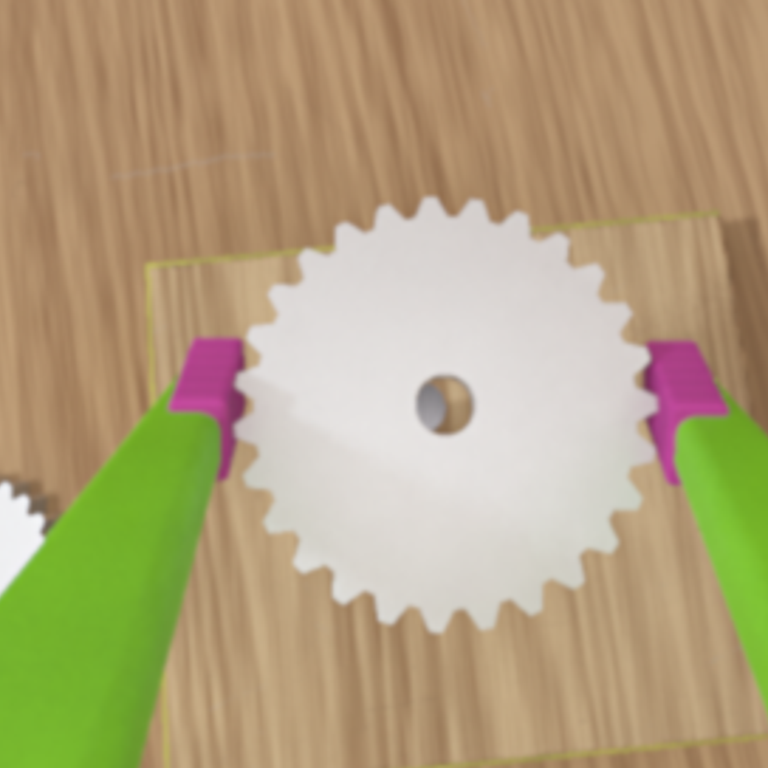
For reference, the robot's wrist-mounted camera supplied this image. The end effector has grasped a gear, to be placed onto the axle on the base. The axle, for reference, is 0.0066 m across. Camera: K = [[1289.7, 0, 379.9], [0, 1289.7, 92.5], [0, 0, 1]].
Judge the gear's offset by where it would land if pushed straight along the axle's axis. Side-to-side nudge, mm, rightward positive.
-3 mm
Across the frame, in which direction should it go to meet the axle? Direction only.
left
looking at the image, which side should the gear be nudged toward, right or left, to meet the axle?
left
